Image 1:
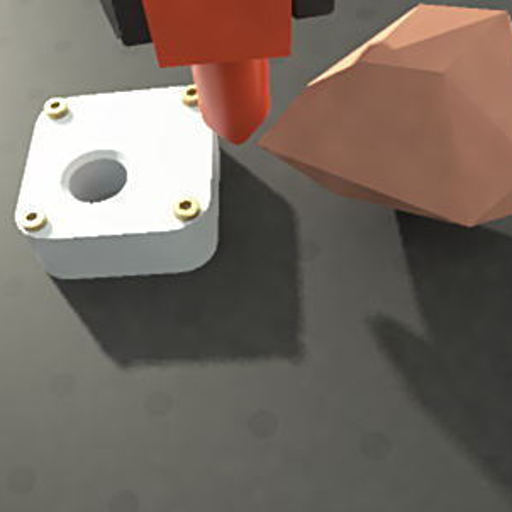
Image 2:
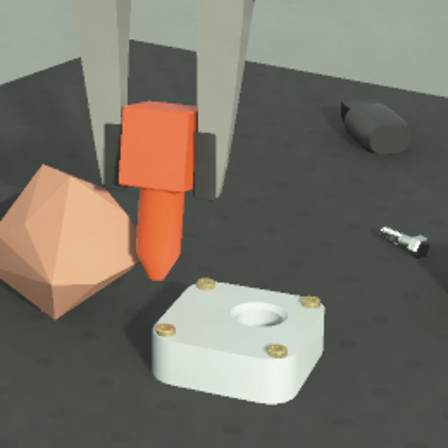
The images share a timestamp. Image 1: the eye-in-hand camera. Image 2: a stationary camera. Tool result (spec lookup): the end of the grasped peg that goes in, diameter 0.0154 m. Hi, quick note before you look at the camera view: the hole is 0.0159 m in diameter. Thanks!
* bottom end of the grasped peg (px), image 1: (237, 135)
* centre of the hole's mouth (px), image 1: (96, 175)
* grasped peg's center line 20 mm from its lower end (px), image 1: (230, 68)
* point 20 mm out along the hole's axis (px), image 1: (69, 105)
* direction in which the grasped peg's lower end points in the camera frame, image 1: [0.11, 0.25, 0.96]
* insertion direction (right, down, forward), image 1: [0.11, 0.44, 0.89]
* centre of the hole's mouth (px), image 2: (259, 314)
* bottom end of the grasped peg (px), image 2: (156, 278)
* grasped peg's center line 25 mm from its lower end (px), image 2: (161, 207)
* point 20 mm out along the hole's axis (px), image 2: (260, 259)
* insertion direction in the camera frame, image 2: [0.02, 0.96, 0.27]
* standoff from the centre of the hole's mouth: 7 mm
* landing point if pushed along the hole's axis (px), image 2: (155, 297)
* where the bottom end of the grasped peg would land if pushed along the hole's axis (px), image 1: (240, 160)
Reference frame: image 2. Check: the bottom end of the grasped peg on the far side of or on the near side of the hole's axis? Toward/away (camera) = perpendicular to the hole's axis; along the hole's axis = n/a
far side
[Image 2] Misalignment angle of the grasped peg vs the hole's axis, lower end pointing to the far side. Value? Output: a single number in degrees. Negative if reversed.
-11
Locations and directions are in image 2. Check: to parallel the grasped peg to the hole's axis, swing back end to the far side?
no
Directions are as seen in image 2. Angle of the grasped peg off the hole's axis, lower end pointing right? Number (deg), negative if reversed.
-3
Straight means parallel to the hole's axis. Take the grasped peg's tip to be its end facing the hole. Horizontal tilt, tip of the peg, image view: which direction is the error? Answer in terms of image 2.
Left
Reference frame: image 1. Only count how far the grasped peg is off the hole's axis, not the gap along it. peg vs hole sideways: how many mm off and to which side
36 mm, right
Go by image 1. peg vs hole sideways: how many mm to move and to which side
36 mm, left
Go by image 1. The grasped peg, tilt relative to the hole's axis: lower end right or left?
right
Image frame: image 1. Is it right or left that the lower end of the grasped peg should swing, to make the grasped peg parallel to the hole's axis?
left
